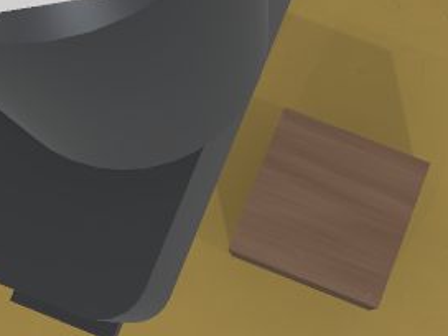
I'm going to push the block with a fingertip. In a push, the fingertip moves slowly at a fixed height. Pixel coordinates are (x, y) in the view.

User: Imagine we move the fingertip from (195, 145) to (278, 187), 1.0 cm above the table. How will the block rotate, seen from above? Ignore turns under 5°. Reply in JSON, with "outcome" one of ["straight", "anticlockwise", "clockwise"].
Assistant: {"outcome": "straight"}
